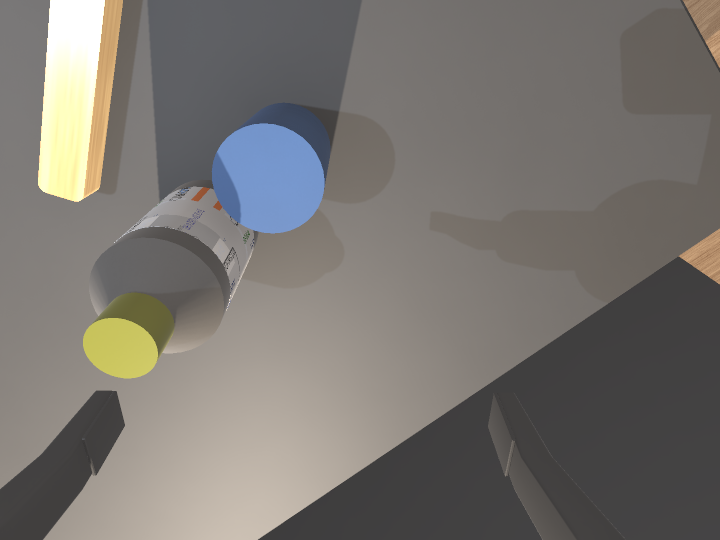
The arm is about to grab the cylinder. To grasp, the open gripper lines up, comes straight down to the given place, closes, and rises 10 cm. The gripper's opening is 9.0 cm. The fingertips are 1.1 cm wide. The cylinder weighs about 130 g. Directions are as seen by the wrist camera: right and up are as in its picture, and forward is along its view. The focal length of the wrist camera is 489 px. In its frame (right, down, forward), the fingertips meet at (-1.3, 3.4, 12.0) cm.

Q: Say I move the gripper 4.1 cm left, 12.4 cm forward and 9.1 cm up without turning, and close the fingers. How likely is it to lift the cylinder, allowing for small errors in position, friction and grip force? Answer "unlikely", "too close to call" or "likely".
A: likely

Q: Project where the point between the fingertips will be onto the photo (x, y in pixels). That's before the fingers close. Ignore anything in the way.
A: (251, 156)

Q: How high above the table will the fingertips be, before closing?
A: 4.3 cm
